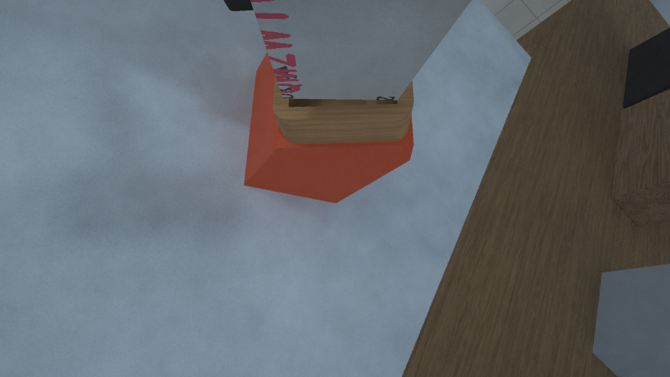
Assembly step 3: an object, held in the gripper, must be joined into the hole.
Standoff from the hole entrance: 15 mm
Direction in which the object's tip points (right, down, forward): [-0.04, 0.05, 1.00]

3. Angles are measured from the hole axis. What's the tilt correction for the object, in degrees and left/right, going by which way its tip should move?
5° right

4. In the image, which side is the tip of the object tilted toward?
Left
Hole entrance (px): (342, 75)
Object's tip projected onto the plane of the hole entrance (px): (342, 85)

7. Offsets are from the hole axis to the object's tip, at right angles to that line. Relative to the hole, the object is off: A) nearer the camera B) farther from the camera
A

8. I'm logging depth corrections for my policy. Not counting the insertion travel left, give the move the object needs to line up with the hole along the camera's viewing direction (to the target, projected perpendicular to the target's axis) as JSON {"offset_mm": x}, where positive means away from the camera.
{"offset_mm": 5}
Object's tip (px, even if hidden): (340, 62)
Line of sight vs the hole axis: 38°
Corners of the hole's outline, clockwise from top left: (292, 50), (394, 46), (397, 103), (288, 107)

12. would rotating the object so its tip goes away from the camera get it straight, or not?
no

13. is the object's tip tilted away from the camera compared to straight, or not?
yes
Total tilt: 20°
